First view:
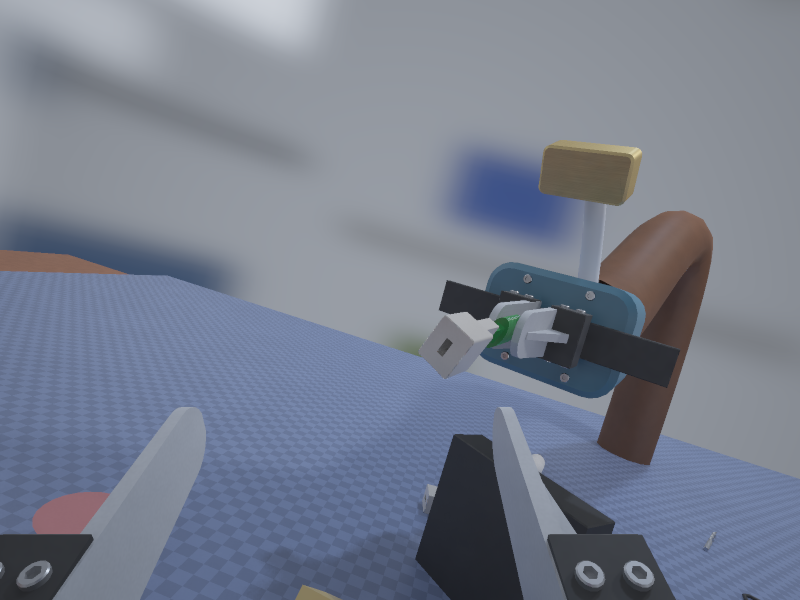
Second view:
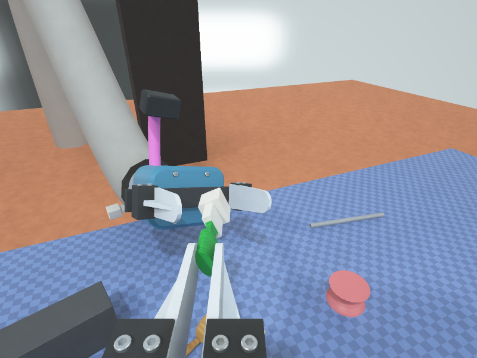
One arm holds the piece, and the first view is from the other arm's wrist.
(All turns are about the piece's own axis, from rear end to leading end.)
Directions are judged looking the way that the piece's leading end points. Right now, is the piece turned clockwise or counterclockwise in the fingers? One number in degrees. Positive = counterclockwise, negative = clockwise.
+24
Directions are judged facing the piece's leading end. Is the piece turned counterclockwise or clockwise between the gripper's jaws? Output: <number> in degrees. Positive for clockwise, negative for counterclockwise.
+24
